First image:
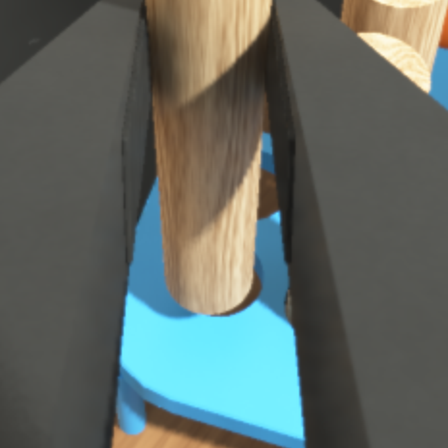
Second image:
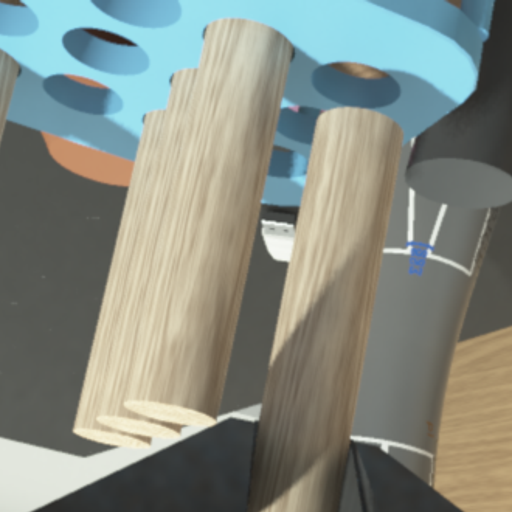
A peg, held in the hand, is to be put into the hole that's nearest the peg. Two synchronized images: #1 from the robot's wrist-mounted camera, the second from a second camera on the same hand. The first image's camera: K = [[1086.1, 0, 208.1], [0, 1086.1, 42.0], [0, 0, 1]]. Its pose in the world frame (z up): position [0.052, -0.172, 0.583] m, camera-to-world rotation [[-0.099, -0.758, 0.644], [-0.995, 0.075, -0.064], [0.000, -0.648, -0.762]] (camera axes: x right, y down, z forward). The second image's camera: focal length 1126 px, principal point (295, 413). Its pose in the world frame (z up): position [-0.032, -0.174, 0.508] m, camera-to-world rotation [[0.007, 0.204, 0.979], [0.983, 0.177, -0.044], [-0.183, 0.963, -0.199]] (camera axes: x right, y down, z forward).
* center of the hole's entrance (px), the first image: (219, 275)
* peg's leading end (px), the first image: (208, 273)
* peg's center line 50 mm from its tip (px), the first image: (208, 84)
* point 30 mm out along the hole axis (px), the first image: (220, 177)
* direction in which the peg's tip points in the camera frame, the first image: [0.00, 0.63, 0.77]
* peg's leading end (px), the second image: (360, 129)
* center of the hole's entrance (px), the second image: (355, 85)
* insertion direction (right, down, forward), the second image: [0.18, -0.96, 0.20]
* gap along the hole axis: 10 mm
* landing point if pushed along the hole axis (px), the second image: (370, 73)
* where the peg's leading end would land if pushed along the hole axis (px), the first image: (208, 302)
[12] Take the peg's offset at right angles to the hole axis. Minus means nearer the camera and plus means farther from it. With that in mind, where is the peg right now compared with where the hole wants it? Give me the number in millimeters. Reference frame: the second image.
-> -5 mm
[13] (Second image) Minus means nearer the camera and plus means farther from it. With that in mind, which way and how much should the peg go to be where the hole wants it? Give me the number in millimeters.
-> +5 mm
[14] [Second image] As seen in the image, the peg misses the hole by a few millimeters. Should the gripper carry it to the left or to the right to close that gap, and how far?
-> To the left, 2 mm
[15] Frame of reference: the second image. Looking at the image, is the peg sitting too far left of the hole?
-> No
